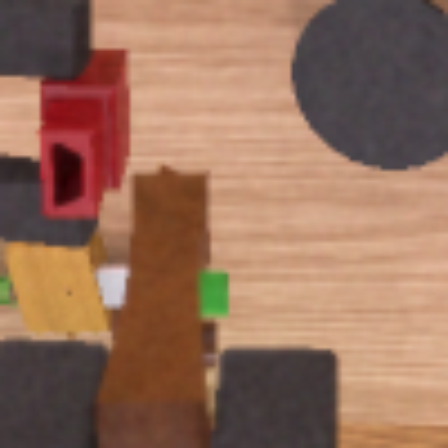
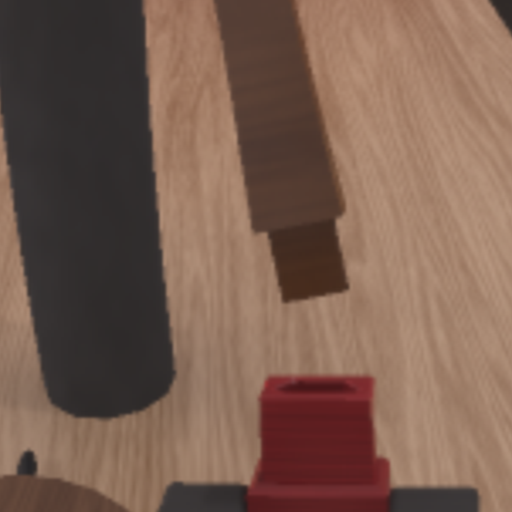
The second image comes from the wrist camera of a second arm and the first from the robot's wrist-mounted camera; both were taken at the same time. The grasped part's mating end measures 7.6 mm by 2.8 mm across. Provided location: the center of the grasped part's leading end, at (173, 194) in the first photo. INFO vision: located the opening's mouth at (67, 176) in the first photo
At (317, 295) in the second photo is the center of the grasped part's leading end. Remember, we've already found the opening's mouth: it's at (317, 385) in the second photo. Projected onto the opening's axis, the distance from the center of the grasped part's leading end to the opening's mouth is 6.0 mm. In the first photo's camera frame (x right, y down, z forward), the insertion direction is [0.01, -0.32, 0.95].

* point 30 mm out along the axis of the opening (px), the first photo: (26, 304)
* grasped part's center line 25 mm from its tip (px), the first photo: (168, 261)
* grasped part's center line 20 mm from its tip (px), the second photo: (279, 120)
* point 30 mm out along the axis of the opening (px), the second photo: (311, 95)
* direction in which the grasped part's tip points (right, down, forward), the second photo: [0.19, 0.97, 0.12]
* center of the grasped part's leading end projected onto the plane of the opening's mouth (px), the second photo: (318, 346)
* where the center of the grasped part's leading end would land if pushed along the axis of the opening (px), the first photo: (177, 171)
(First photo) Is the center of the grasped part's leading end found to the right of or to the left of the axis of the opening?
right
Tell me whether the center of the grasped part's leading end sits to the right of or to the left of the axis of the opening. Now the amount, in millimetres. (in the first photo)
12.5 mm right
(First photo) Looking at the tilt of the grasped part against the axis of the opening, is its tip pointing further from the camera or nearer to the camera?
further
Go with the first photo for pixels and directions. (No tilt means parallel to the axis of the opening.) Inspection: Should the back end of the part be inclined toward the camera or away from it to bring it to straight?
The back end should be inclined 12° away from the camera.
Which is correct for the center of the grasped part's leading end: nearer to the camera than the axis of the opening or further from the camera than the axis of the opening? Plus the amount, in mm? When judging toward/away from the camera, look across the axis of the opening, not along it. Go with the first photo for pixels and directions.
4.4 mm nearer
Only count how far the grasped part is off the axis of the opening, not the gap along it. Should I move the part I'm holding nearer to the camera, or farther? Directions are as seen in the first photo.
I should move it farther.
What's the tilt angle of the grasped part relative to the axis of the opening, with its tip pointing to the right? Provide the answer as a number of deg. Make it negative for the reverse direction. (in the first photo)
-1
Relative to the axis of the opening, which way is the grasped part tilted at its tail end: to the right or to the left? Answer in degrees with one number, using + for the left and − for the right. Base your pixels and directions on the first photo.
-1
